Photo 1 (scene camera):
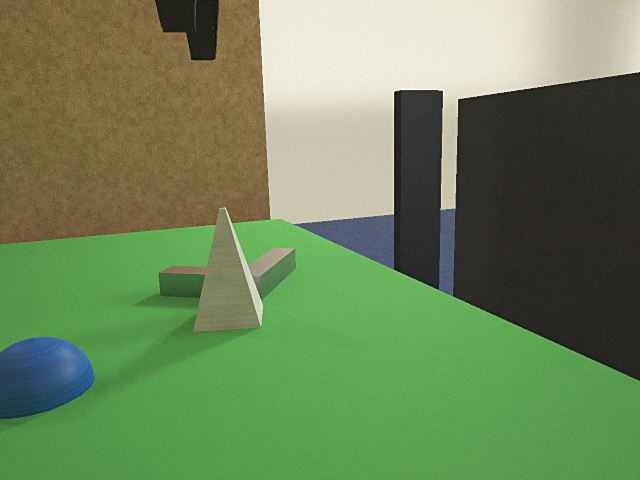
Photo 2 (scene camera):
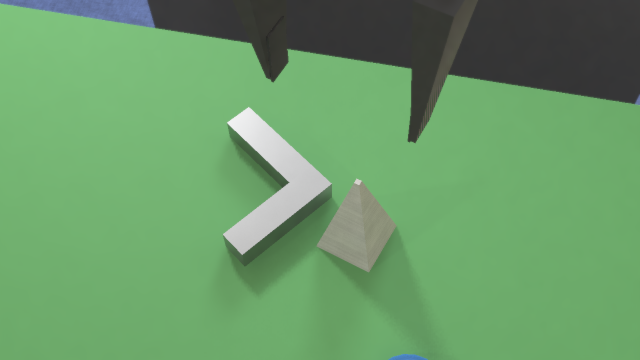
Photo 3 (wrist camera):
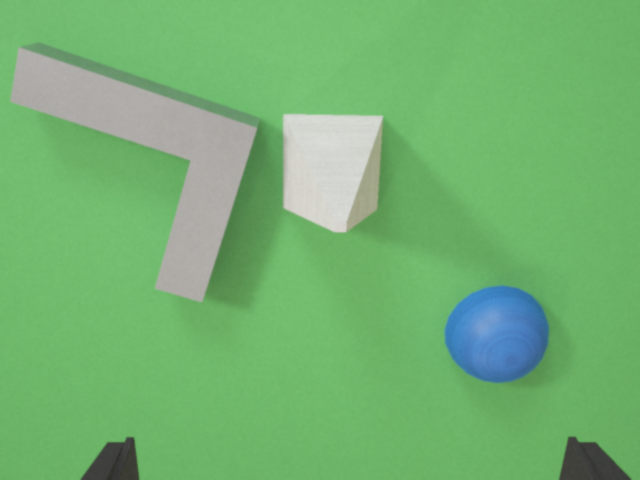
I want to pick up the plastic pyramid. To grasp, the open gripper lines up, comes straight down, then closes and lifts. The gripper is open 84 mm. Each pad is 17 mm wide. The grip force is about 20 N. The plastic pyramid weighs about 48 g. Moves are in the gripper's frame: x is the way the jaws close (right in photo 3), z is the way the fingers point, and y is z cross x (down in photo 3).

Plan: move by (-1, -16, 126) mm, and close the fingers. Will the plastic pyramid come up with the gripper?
Yes.

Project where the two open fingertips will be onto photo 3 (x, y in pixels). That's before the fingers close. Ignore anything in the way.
(214, 187) and (438, 189)

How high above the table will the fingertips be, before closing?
52 mm
